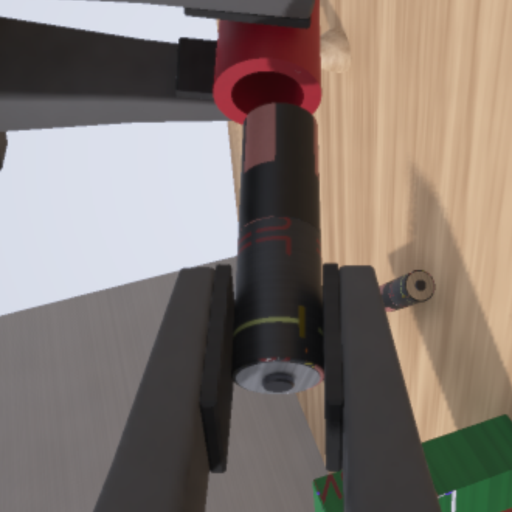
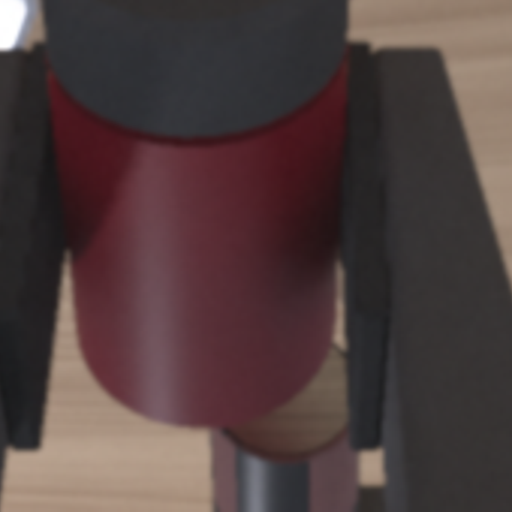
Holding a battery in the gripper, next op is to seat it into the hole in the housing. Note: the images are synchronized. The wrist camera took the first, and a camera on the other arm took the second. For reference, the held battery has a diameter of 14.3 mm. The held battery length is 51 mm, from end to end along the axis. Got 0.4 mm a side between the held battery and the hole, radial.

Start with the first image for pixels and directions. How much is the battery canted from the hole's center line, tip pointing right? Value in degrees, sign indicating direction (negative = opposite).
0

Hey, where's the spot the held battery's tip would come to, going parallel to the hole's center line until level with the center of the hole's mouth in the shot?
(281, 74)

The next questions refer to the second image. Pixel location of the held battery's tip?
(285, 389)

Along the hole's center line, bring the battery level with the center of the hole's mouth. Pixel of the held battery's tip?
(286, 295)

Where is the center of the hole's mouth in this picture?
(206, 311)

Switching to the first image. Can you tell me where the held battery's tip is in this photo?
(280, 126)

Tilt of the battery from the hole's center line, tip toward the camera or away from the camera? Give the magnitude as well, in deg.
0 degrees

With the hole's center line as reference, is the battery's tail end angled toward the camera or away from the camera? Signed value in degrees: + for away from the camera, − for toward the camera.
0

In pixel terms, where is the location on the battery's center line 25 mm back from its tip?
(279, 238)

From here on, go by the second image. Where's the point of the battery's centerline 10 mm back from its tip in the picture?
(285, 454)

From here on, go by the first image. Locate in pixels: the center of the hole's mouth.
(267, 96)

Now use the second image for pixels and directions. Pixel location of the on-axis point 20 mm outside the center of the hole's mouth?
(211, 450)

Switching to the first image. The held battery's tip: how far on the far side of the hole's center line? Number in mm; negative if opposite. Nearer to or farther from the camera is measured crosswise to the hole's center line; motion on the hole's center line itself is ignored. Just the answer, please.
-6.6
